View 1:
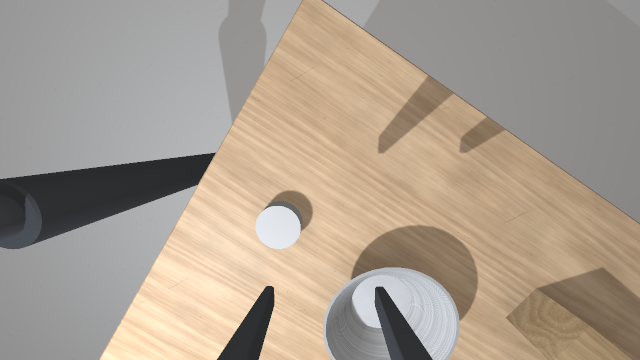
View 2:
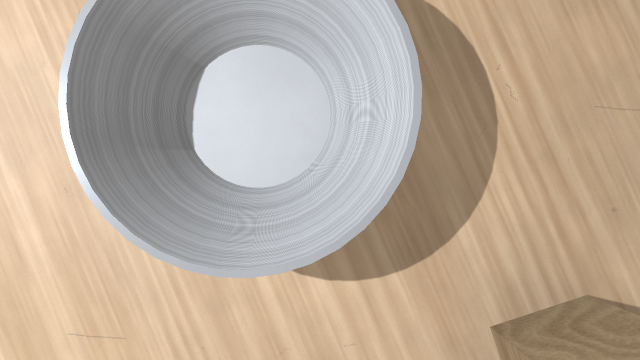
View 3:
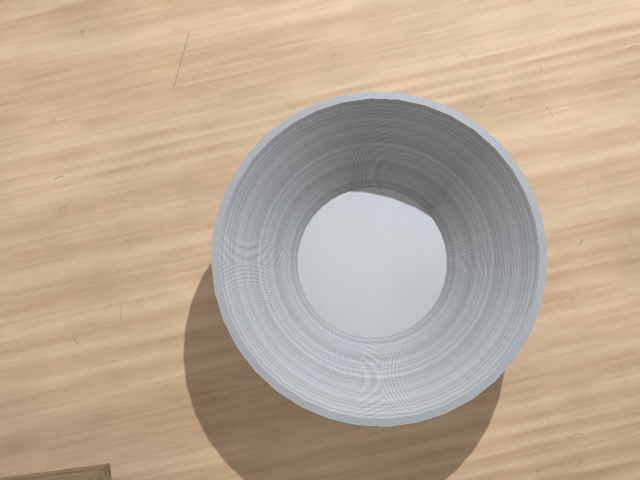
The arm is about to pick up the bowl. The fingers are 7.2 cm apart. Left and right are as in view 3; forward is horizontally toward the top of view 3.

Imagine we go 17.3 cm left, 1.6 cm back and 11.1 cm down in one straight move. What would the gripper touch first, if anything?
The bowl
